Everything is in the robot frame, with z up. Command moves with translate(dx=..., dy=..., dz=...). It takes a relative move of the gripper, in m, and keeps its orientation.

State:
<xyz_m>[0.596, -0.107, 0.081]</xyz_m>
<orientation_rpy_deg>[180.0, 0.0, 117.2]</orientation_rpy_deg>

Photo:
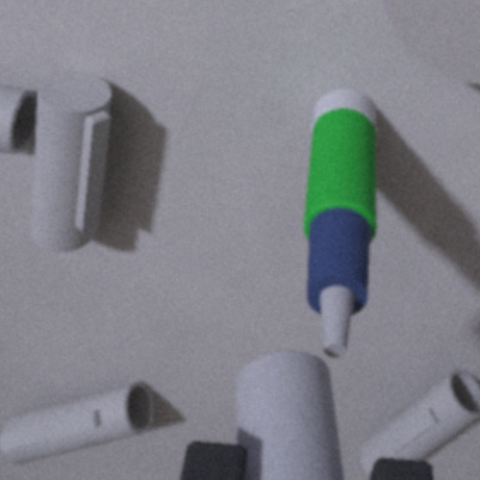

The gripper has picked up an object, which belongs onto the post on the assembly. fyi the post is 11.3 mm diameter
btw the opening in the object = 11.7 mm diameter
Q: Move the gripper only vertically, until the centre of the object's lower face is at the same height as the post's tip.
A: translate(dx=0.000, dy=0.000, dz=-0.004)
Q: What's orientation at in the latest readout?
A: [180.0, 0.0, 117.2]
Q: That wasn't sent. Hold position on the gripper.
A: translate(dx=0.000, dy=0.000, dz=0.000)
